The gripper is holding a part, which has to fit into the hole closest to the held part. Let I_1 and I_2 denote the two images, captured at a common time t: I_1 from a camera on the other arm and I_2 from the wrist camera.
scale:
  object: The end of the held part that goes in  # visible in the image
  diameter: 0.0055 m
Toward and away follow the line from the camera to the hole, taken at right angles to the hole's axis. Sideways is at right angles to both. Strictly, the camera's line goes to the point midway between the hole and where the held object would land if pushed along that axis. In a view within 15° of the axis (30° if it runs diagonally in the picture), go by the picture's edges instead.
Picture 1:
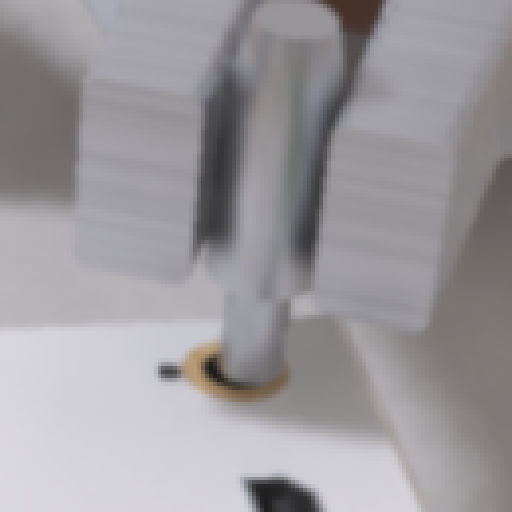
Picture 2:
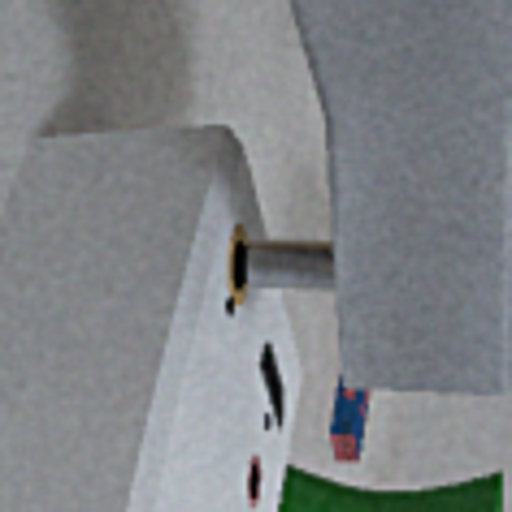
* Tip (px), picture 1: (248,371)
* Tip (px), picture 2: (244,262)
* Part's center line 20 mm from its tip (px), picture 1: (275,172)

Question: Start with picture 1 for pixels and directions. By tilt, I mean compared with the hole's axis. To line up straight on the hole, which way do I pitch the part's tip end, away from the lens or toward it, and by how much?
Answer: Toward the lens, 3°

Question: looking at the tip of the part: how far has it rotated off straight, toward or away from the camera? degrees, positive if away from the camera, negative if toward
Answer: +3°

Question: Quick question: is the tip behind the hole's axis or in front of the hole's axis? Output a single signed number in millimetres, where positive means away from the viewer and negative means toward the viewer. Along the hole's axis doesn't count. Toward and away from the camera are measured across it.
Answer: -0.4
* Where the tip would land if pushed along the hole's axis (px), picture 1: (248,374)
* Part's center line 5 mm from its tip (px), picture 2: (291,264)
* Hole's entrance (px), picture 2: (238,265)

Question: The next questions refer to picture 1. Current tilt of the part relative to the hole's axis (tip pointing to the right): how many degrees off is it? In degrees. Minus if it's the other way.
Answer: -1
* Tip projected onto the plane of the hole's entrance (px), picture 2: (241,262)
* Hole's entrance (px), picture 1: (235,370)
